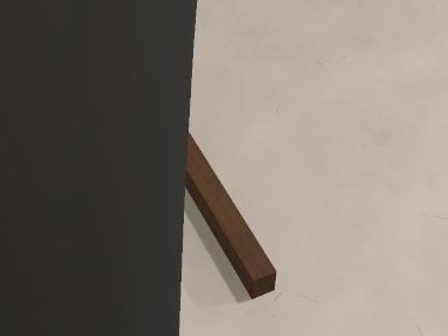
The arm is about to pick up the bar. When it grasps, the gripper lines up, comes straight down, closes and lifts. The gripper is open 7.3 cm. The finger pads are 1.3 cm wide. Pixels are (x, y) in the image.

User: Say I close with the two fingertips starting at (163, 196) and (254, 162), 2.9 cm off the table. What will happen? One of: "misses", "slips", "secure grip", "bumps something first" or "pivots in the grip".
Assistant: misses
